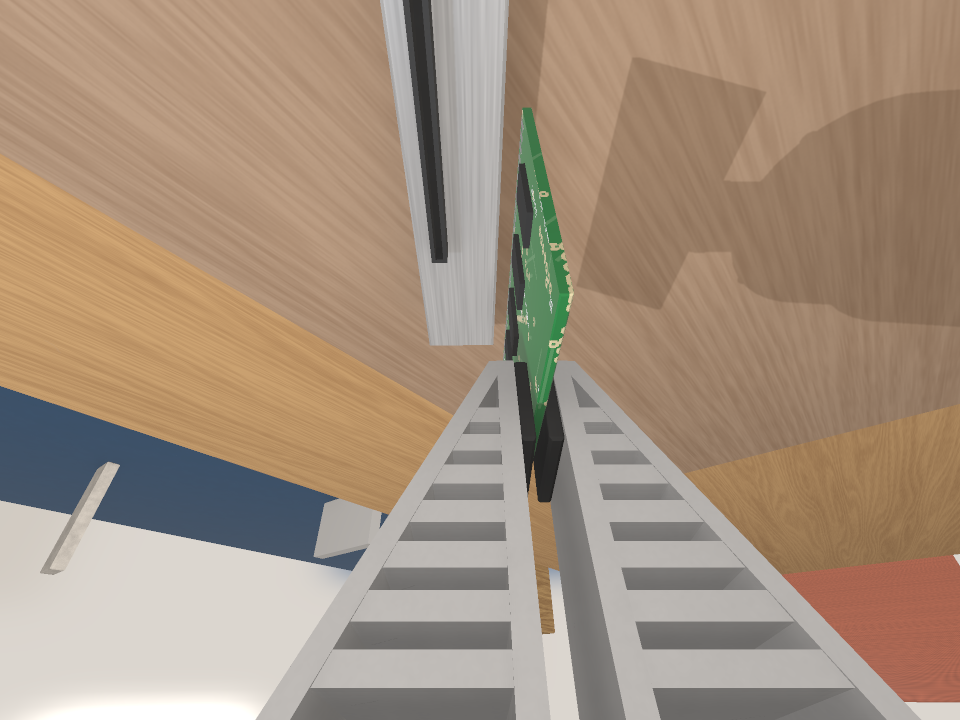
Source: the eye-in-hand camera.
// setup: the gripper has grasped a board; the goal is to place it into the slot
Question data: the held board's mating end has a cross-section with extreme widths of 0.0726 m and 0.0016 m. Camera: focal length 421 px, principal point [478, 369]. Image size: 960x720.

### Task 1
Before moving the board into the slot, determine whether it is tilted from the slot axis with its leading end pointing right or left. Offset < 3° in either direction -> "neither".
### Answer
neither

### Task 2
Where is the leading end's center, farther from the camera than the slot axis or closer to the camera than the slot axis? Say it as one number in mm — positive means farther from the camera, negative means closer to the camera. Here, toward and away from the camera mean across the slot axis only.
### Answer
21

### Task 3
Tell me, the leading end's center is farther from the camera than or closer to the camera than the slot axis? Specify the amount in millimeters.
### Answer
Farther, 21 mm

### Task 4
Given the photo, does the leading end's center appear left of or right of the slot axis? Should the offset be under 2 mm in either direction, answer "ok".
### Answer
Right

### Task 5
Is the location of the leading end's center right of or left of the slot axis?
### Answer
Right

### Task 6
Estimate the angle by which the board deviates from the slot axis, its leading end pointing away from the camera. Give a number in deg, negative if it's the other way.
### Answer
0

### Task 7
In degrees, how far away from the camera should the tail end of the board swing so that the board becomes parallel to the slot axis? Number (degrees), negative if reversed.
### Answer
0

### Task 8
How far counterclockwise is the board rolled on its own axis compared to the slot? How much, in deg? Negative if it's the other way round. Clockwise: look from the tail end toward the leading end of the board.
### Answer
0

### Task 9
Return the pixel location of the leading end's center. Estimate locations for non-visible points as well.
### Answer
[513, 270]

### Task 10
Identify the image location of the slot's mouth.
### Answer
[427, 135]

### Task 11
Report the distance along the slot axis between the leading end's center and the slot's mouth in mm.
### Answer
24 mm

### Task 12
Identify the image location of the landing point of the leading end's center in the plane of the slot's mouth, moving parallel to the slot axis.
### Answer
[507, 213]

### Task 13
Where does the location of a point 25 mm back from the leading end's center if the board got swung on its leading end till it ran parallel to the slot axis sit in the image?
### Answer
[520, 349]
